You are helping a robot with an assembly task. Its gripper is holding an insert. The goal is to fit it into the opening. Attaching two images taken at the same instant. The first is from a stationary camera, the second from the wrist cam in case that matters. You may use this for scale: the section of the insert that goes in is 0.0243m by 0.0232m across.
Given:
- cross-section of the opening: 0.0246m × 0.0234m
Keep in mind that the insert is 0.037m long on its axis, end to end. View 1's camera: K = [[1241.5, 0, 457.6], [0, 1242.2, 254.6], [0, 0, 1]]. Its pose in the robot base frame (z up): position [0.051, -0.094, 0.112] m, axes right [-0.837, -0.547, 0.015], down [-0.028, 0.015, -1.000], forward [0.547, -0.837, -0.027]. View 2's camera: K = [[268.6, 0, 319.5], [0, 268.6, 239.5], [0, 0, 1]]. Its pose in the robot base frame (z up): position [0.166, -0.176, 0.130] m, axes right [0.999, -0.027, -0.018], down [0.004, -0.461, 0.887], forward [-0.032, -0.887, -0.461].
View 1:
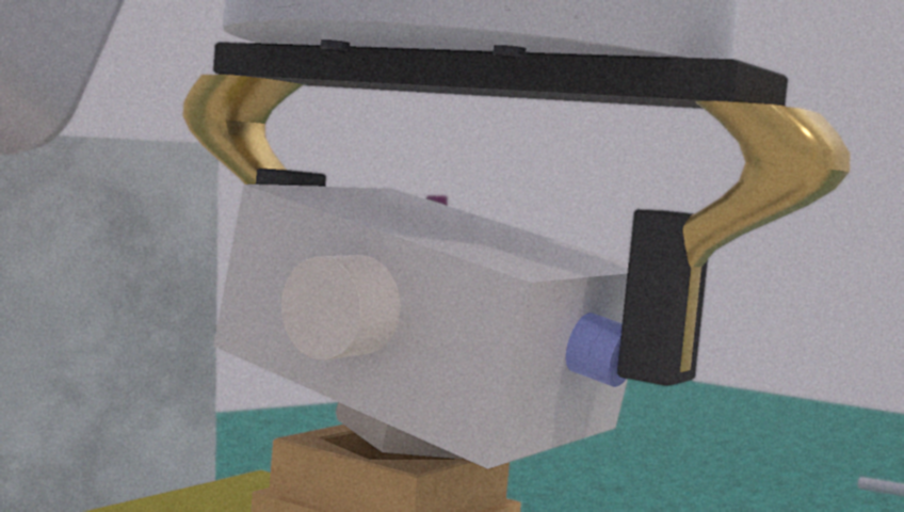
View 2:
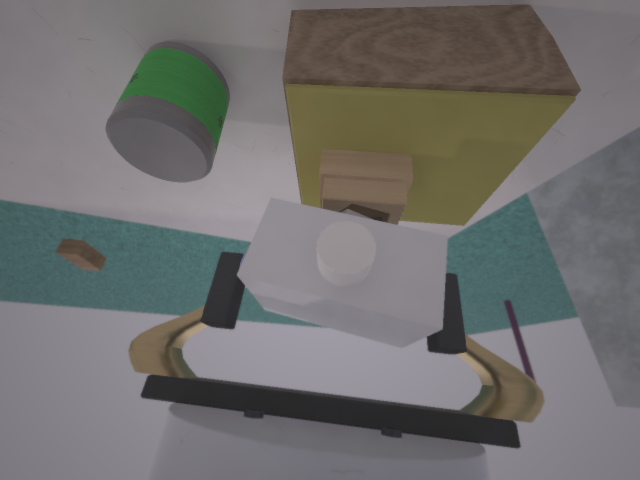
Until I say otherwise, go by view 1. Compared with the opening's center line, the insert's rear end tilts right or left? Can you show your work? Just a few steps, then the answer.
Tip at (406, 433)
30 mm back along its center line: (441, 269)
If it were straight, that would be at (421, 263)
The difference has a component of 20.7 px right
At about 5.81 px/mm, that's 20.7 / 5.81 = 3.6 mm
Its rear end leans asin(3.6 / 30) = 7° that way, so its tip points left
=> right

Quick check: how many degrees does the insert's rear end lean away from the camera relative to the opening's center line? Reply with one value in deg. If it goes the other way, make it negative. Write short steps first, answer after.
If it were straight, the insert would be seen about 77° from end-on
It's seen about 71° from end-on
Its rear end leans 77 - 71 = 6° toward the camera, so its tip points away from the camera
=> -6

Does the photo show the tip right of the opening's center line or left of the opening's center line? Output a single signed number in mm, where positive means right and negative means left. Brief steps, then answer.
Tip at (406, 433), opening at (394, 443)
Gap along the axis ≈ 2.1 mm
Pushed straight in, it lands at (404, 445)
Its miss has a component of 10.9 px right
Scale that way ≈ 5.7 px/mm
Offset = 10.9 / 5.7 = 1.9 mm
=> 1.9

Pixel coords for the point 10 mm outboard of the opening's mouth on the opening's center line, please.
(399, 387)

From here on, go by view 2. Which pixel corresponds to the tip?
(354, 227)

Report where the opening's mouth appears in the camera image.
(359, 222)

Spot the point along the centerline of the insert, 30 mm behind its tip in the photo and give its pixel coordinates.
(337, 297)

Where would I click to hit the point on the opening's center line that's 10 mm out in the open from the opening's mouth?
(358, 244)

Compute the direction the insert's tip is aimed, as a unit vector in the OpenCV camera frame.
[0.26, -0.85, 0.45]

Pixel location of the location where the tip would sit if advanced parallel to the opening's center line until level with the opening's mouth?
(354, 222)

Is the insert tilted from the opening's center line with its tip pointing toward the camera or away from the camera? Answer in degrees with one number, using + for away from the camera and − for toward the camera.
2

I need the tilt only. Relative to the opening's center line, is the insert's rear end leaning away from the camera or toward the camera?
toward

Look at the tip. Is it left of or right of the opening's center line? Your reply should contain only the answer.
left

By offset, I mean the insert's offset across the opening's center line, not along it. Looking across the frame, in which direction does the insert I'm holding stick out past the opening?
To the left.
